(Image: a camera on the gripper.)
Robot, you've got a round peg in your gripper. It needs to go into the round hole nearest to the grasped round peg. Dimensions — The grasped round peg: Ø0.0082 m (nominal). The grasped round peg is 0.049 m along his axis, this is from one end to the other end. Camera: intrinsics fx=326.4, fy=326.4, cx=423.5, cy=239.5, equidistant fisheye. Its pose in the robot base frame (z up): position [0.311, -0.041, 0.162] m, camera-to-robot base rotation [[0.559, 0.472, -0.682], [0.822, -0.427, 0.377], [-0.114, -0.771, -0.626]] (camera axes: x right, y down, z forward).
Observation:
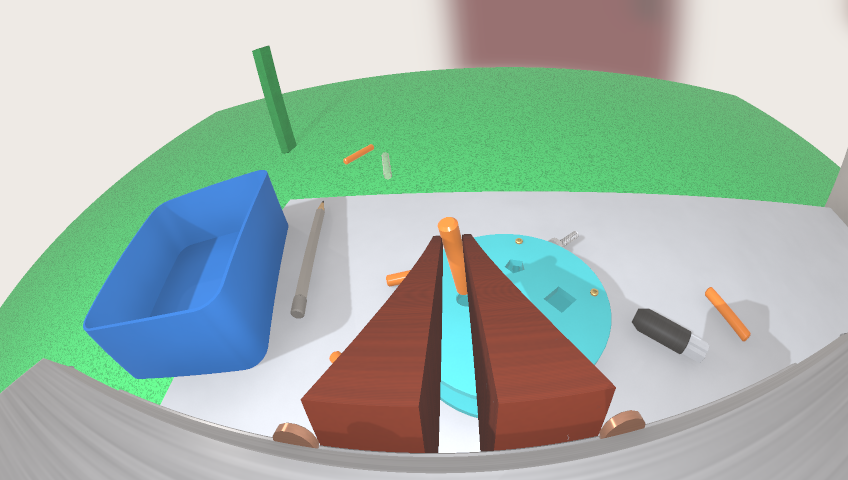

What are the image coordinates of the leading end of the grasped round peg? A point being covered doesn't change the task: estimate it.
(464, 289)
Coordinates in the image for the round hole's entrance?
(466, 297)
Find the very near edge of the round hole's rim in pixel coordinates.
(467, 305)
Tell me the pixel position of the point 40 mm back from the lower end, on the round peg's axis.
(451, 237)
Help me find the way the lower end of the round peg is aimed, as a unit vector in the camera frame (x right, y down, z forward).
[0.24, 0.66, 0.72]
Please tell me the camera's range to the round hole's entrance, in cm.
17.4 cm
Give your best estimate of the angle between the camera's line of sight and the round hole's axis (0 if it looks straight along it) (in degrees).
40 deg
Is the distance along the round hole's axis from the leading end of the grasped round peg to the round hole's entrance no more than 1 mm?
no
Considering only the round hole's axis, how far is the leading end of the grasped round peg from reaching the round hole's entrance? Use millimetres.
9 mm
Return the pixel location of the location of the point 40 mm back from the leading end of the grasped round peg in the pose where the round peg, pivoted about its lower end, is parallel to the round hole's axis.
(461, 226)
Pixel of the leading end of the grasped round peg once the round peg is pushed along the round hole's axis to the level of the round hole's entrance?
(465, 300)
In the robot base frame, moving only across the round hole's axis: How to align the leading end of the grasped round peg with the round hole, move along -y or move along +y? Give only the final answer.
+y
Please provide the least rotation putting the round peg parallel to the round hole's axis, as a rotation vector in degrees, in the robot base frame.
[-11, -3, 0]
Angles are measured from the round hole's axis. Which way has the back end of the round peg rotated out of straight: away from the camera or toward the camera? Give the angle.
Toward the camera, 9°
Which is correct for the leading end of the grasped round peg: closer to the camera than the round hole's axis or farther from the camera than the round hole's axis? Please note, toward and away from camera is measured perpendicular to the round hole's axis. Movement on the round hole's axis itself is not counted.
closer
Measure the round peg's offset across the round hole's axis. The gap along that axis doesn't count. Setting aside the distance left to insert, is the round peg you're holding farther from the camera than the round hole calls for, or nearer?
Nearer
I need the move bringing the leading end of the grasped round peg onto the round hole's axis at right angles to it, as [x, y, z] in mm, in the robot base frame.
[-0.7, 1.8, 0.0]
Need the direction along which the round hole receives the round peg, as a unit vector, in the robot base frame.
[0.00, 0.00, -1.00]
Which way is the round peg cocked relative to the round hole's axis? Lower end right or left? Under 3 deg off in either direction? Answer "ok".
right
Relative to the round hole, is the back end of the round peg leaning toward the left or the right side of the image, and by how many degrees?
Toward the left side, 7 degrees
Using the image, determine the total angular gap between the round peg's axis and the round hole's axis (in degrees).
11 deg
